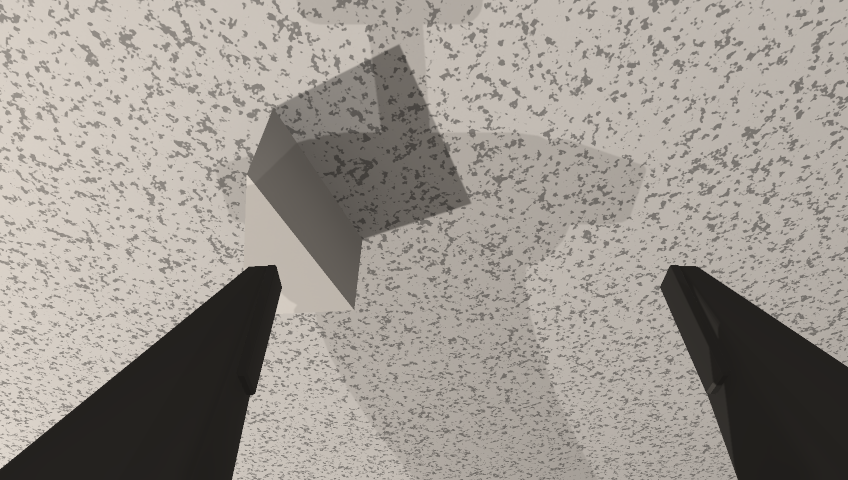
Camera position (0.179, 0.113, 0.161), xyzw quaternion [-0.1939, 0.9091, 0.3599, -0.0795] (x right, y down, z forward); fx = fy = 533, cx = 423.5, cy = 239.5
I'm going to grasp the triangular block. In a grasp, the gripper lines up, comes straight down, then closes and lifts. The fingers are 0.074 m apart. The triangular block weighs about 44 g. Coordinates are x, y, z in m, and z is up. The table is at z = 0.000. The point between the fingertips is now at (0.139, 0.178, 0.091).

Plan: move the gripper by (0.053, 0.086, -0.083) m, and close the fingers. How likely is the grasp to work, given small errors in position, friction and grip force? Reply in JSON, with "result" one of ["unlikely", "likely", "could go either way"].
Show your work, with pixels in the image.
Open fingertips: (128, 216) and (324, 216)
Their height above the table: 0.008 m
Way in: a finger hits the triangular block at (312, 266).
Answer: {"result": "unlikely"}

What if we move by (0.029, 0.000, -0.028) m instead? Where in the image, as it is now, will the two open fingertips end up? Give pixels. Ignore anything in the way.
(173, 141) and (517, 142)

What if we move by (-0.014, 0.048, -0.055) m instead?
(319, 256) and (543, 256)
